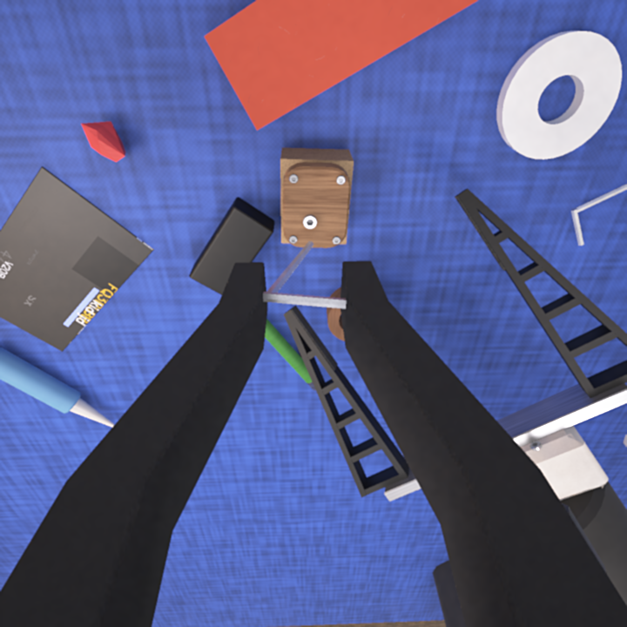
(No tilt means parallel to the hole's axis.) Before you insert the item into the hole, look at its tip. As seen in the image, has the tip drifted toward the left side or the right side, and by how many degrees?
The right side, 12 degrees
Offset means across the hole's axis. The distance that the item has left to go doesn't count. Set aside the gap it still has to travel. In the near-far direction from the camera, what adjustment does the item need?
Move it nearer the camera.
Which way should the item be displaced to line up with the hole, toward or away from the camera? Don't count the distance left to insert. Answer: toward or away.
toward
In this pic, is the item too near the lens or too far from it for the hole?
Too far
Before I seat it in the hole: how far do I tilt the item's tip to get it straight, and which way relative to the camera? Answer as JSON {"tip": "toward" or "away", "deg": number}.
{"tip": "toward", "deg": 13}
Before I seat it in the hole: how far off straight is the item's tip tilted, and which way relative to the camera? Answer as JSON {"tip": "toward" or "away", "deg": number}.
{"tip": "away", "deg": 13}
